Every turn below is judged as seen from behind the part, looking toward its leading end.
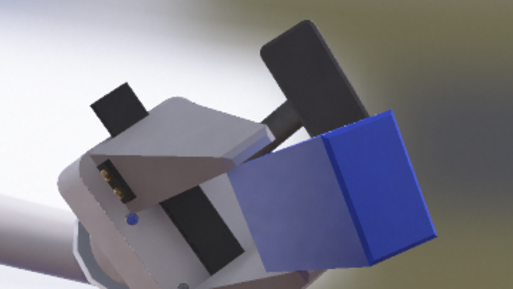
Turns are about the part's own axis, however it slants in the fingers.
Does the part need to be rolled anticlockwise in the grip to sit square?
no

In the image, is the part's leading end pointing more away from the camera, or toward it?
toward
